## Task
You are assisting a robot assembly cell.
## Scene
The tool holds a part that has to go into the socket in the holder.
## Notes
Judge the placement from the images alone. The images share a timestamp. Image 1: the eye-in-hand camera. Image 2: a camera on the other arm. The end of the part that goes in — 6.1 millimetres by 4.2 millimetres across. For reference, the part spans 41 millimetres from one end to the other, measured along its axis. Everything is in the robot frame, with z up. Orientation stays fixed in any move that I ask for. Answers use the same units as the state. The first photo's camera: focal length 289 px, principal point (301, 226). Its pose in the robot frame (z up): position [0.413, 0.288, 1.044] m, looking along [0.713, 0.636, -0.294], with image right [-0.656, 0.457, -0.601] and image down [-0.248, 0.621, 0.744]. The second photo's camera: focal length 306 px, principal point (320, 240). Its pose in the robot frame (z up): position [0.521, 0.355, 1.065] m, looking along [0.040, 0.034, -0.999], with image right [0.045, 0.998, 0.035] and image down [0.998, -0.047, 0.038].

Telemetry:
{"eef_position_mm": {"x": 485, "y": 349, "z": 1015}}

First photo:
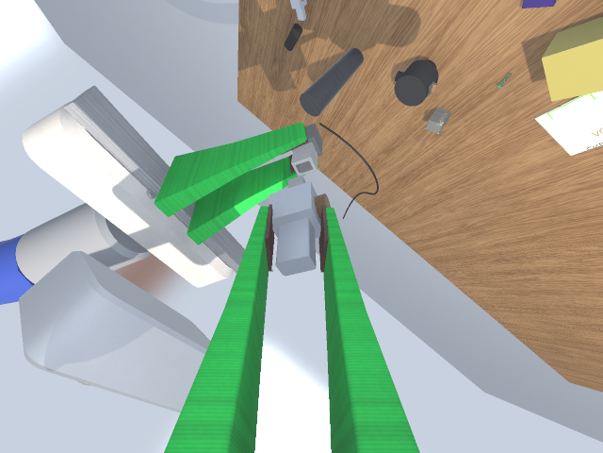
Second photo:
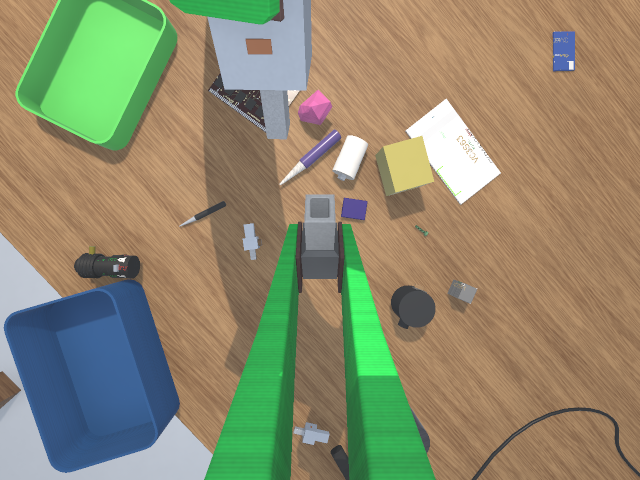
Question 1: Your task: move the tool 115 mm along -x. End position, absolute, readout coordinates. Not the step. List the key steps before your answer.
Now at {"x": 485, "y": 349, "z": 1015}
Move by {"x": -115, "y": 0, "z": 0}
x: 485 - 115 = 370
y: 349 + 0 = 349
z: 1015 + 0 = 1015
So: {"x": 370, "y": 349, "z": 1015}
